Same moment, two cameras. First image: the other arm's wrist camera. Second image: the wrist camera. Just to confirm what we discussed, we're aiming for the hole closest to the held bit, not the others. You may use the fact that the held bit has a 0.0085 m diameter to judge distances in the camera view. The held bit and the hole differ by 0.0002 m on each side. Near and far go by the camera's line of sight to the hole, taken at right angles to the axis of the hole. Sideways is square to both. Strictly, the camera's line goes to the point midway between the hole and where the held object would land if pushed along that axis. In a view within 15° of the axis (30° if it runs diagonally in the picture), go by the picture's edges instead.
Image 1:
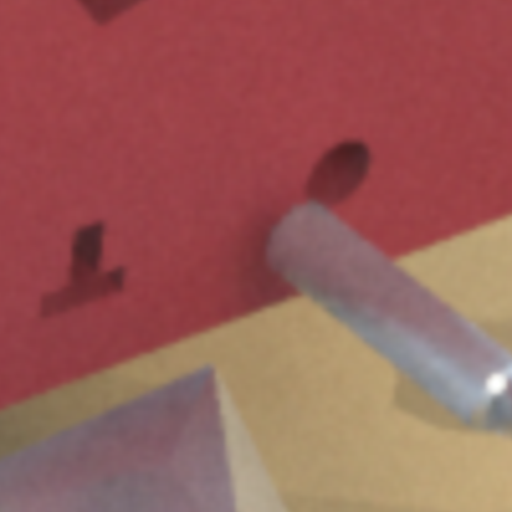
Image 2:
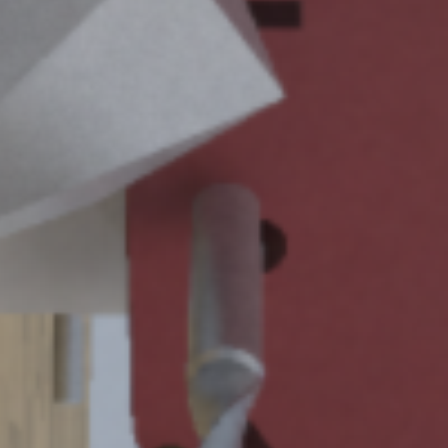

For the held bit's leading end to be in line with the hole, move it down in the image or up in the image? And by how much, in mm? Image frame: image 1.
up, 8 mm
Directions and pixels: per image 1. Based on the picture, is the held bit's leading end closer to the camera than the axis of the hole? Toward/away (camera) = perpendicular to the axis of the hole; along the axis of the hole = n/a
yes
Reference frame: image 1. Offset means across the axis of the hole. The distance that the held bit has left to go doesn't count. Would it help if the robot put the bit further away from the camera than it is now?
Yes
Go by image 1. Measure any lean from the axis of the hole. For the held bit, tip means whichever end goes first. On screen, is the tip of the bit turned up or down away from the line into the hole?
down
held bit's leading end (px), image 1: (291, 232)
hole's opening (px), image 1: (338, 174)
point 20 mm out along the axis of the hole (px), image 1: (458, 276)
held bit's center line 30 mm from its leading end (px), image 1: (488, 388)
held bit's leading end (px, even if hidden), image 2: (226, 206)
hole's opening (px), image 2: (253, 246)
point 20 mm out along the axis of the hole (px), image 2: (256, 339)
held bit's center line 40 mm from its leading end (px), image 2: (224, 426)
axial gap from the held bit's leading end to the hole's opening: 2 mm
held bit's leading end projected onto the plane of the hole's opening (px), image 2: (226, 196)
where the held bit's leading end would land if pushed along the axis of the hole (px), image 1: (278, 220)
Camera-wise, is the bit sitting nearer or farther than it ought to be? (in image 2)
nearer
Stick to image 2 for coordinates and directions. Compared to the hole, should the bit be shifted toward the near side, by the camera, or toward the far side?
Toward the far side, 8 mm.
